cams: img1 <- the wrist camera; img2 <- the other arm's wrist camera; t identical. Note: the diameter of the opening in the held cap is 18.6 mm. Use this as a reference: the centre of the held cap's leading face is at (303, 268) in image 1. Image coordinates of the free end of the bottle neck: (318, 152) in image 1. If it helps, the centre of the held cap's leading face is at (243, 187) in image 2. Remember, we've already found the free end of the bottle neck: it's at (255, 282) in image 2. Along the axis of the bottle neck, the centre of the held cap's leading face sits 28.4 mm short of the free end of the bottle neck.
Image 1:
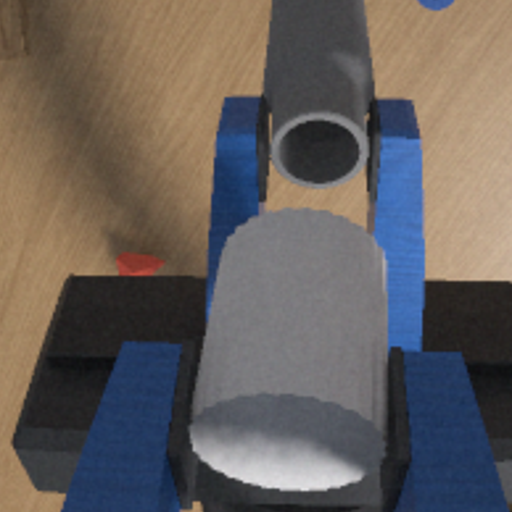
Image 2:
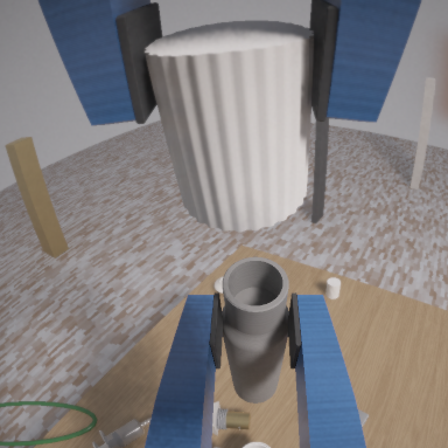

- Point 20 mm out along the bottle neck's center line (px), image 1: (319, 235)
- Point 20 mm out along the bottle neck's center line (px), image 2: (255, 224)
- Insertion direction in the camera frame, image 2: [0.00, 0.57, 0.82]
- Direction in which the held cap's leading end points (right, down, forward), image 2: [0.05, 0.57, 0.82]
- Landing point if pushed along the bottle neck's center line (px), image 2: (246, 276)
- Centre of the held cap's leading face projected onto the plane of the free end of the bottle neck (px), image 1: (306, 145)

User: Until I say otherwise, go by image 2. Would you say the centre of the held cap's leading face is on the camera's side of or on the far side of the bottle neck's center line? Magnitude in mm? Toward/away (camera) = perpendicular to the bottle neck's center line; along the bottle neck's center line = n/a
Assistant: 1.6 mm to the far side

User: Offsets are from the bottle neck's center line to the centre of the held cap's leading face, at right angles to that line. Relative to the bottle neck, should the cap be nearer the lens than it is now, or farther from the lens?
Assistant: Nearer

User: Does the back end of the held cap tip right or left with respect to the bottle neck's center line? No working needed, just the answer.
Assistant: Left

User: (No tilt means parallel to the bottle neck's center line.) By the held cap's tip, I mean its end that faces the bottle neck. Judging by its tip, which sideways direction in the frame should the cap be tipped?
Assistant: Left
